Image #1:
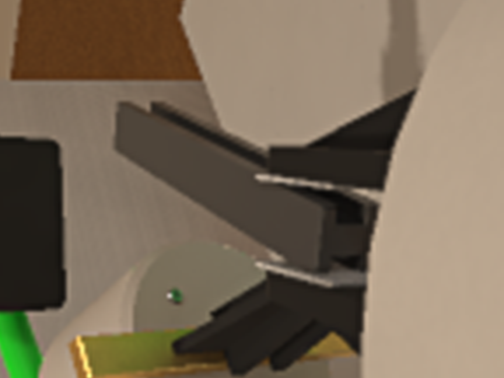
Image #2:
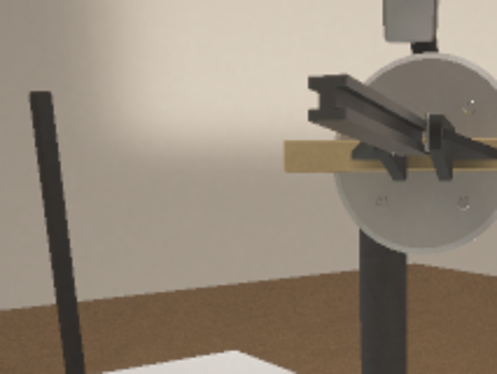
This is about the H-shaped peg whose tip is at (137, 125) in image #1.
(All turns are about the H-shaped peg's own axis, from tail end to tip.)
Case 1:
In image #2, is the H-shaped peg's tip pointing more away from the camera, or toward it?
Toward
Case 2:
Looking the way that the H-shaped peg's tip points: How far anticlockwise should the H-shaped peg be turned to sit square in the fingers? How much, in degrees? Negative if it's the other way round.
0
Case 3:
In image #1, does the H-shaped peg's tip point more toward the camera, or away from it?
Away
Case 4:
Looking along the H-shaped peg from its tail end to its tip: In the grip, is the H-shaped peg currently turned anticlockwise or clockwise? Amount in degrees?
0°
